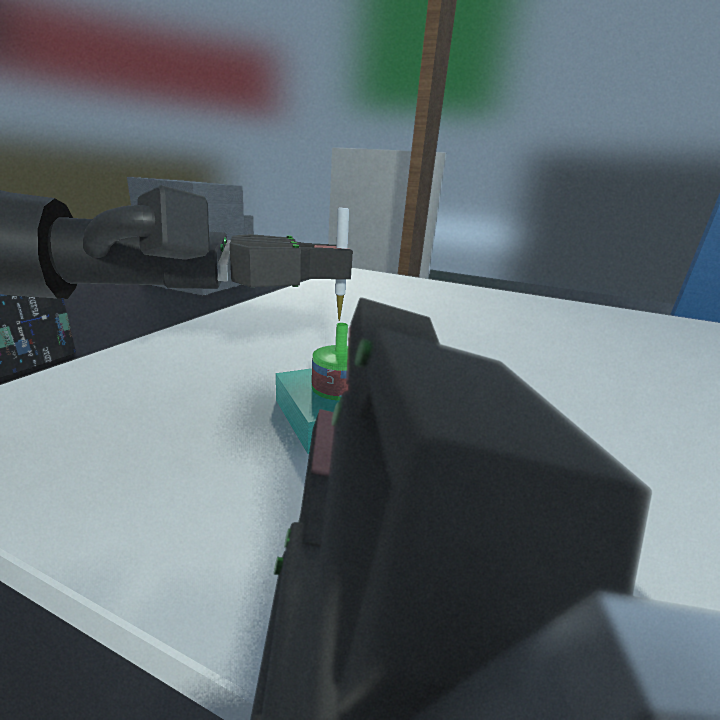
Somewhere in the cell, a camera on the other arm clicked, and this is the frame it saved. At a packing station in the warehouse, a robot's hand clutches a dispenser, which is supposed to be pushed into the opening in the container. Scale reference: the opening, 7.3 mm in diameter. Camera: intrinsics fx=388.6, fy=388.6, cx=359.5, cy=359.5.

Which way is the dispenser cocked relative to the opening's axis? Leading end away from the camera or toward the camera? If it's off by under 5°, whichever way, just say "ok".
ok
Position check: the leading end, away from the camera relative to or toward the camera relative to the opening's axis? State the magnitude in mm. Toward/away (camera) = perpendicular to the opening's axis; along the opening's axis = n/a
Can't tell exactly from this view: somewhere between 1.0 mm away and 13.0 mm away. I'd look again from closer, or from another side.
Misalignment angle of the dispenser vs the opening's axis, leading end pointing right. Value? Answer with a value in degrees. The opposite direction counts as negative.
+1
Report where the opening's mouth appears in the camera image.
(342, 324)
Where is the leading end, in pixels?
(339, 320)
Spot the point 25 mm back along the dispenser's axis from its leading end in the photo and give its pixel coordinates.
(340, 291)
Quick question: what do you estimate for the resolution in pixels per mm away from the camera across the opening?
0.4
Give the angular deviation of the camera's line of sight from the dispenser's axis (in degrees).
72
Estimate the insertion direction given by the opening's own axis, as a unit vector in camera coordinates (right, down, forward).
[-0.07, 0.91, 0.40]
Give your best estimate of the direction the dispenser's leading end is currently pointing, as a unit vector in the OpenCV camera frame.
[-0.06, 0.91, 0.40]
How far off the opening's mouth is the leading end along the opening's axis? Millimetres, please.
1.6 mm
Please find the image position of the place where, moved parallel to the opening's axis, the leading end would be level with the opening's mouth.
(339, 322)
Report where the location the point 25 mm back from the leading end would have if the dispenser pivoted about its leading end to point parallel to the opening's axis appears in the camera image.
(340, 291)
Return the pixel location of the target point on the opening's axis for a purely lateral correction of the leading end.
(342, 322)
